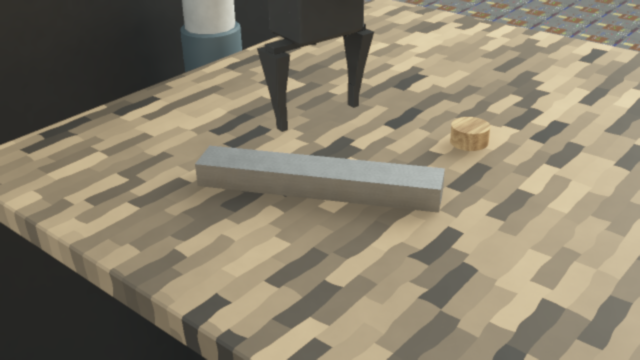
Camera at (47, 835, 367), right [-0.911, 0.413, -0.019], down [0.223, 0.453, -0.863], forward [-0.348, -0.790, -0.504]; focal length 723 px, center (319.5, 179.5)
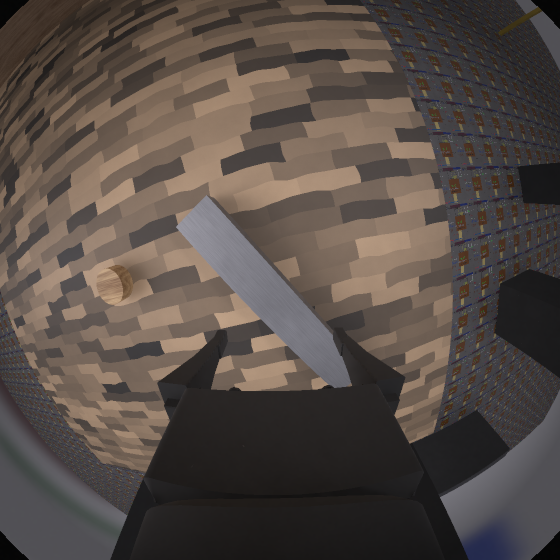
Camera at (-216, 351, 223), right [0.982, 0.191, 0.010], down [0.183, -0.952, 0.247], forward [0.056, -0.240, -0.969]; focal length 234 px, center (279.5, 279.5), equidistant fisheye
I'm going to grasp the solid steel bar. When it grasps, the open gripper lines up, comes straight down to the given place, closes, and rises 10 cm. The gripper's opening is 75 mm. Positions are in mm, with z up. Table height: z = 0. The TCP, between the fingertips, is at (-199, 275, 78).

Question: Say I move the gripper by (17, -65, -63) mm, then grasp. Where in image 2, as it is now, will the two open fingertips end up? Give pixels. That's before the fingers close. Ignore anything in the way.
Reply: (248, 363) and (318, 361)

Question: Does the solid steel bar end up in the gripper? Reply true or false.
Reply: false
